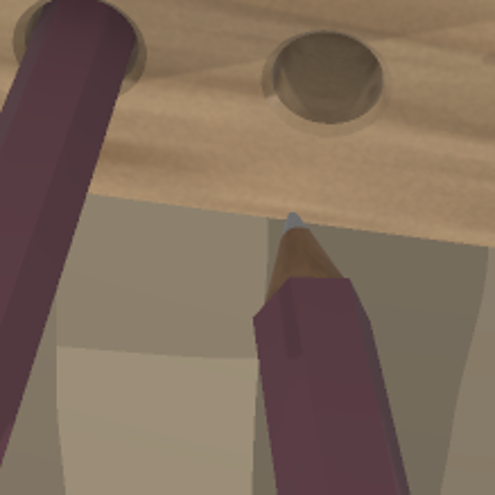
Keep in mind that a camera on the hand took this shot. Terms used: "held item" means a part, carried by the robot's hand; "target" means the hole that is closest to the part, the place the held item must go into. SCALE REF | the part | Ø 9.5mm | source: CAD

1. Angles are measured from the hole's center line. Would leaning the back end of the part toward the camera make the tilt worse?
Yes
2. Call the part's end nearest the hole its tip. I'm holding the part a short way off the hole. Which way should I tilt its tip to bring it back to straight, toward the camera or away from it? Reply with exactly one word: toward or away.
toward
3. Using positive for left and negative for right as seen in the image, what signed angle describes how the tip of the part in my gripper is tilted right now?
11.3°
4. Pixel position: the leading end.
[292, 216]
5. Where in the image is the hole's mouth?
[327, 84]
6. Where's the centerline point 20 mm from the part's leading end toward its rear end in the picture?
[320, 366]
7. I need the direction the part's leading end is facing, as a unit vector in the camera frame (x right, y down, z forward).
[-0.22, -0.46, 0.86]
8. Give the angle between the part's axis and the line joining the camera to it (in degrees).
35.8
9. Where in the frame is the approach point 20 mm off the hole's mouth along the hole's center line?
[307, 218]
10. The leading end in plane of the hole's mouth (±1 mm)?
No
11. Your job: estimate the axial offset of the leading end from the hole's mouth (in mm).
19.1
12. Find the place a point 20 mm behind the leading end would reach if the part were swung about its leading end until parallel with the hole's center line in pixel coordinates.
[266, 382]
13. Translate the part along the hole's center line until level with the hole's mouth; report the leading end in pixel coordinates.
[312, 89]
